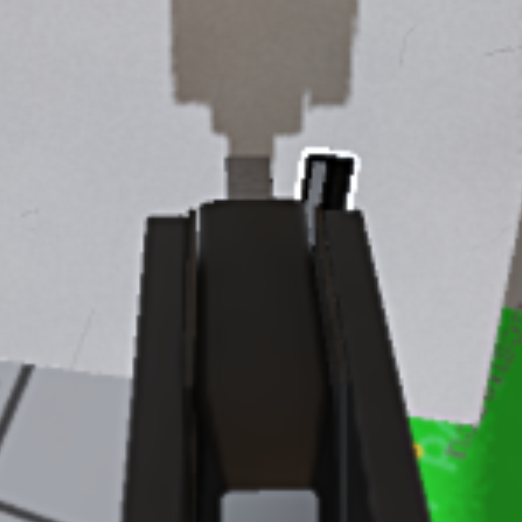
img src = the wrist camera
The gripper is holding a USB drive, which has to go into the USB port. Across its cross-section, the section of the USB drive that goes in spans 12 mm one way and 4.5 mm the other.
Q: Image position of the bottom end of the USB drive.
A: (248,209)
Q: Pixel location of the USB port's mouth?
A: (321,209)
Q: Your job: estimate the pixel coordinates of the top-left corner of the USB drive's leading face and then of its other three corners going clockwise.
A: (224,155), (270,153), (271,262), (227,264)
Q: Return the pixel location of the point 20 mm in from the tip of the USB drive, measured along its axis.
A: (256,341)
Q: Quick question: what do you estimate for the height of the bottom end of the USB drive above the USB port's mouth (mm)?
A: 6.8
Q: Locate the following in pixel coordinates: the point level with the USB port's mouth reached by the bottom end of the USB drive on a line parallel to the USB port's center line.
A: (248,174)
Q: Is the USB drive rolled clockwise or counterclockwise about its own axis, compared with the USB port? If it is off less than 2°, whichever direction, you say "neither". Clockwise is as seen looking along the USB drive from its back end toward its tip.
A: counterclockwise
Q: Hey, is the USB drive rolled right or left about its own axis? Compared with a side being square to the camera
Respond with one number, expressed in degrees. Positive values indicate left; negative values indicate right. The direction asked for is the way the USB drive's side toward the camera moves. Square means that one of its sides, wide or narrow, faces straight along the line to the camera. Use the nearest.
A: -2
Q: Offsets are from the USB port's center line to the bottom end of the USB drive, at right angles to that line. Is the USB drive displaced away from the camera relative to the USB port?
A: No
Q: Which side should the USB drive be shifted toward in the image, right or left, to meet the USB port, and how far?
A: Right, 7.6 mm
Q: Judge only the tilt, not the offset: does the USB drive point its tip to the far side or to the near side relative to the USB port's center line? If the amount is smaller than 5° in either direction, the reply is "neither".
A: neither
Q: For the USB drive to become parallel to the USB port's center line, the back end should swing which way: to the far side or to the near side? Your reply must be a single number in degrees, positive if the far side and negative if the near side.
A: -1
